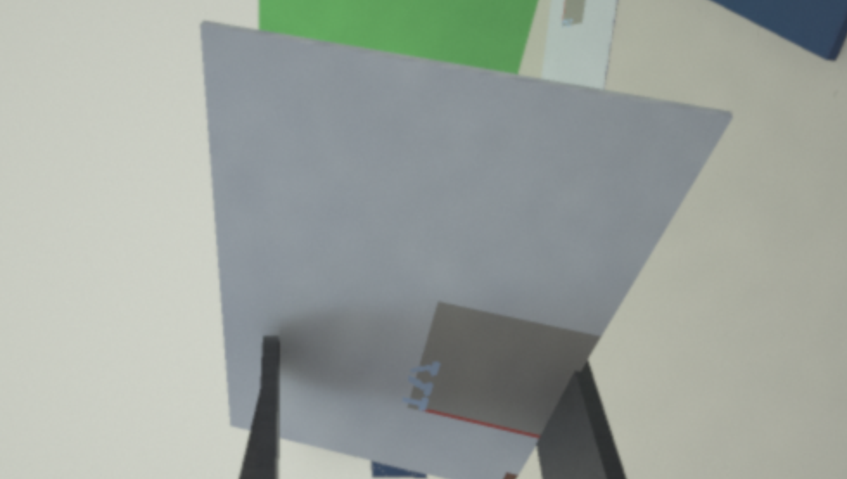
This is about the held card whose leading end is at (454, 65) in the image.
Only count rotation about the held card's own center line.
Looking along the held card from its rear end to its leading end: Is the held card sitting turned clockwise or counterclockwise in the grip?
counterclockwise

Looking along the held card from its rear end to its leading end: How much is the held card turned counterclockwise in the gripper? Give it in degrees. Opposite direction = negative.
14
